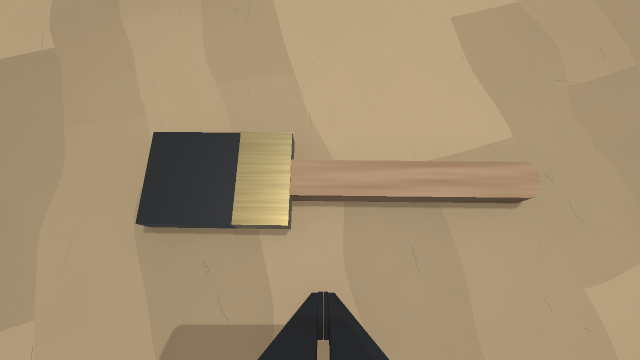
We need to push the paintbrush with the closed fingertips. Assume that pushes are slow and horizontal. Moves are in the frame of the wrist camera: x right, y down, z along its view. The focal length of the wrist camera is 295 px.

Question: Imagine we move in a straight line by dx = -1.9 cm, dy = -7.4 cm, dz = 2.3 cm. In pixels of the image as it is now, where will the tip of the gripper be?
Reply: [287, 141]

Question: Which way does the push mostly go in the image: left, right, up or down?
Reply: up

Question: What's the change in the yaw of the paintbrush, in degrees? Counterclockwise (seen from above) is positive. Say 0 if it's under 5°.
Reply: 0
